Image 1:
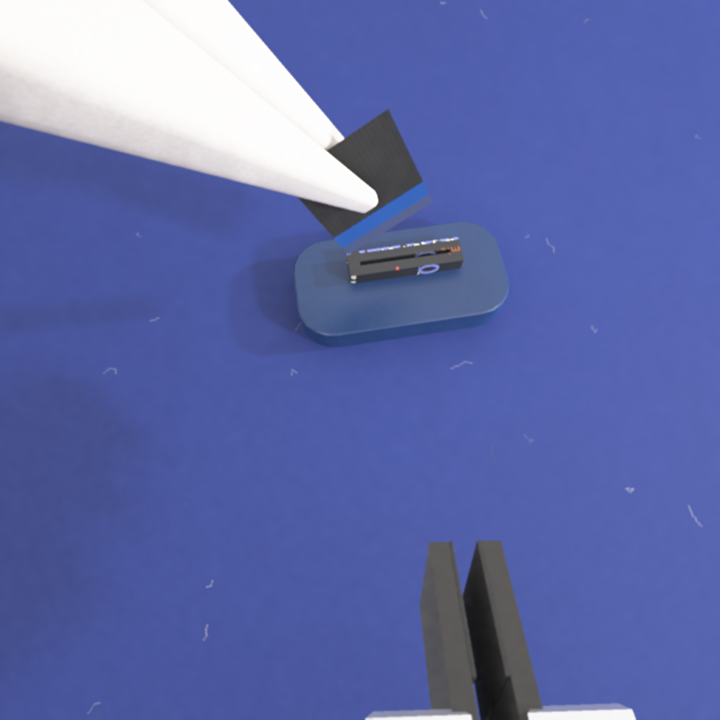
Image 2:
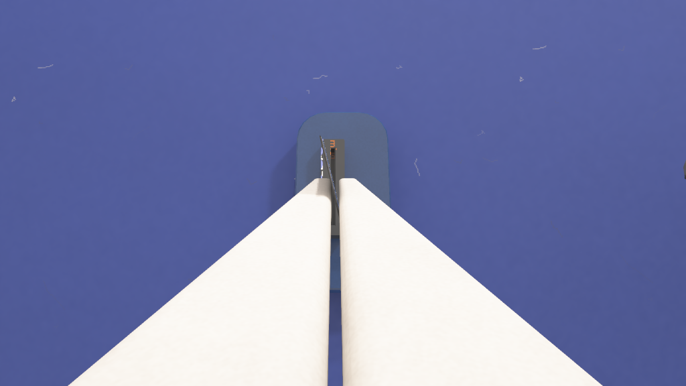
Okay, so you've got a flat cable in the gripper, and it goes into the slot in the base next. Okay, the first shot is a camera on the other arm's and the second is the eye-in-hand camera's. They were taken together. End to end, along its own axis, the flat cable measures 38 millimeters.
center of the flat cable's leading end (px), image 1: [389, 228]
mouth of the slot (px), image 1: [405, 256]
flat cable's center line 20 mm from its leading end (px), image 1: [363, 189]
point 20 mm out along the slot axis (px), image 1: [410, 217]
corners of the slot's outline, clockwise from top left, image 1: [359, 261], [449, 248], [450, 251], [360, 264]
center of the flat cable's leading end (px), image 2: [333, 185]
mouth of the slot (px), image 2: [332, 185]
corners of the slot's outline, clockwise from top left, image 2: [330, 148], [334, 148], [334, 225], [330, 225]
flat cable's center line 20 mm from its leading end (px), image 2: [333, 188]
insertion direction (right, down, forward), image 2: [0.00, 0.32, 0.95]
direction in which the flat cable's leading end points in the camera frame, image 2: [-0.01, -0.06, 1.00]
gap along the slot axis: 16.8 mm
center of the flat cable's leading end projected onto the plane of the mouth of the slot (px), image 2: [333, 201]
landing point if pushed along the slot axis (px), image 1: [387, 259]
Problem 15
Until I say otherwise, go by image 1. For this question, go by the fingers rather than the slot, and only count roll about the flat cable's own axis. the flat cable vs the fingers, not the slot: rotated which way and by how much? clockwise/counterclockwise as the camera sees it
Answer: counterclockwise, 13°
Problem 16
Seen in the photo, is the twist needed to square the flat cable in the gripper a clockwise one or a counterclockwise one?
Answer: It's a clockwise twist.
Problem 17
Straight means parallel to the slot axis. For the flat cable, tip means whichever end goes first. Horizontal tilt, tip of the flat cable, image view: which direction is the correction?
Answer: Left
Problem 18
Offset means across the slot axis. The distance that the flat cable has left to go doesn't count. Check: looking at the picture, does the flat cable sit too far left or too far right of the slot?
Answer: Too far left
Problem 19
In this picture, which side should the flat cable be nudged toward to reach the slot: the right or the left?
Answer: It should be nudged toward the right.
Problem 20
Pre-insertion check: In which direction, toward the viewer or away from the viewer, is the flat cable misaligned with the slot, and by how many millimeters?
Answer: Toward the viewer, 1.8 mm
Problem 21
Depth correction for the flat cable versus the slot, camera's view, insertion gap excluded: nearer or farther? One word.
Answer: farther
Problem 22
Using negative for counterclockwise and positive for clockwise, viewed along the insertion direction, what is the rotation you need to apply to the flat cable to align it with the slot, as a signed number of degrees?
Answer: +14°
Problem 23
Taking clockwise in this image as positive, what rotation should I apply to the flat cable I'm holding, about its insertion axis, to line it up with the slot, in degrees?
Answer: +14°
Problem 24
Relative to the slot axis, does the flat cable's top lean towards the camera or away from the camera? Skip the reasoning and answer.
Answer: towards
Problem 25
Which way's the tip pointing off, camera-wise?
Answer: Away from the camera.
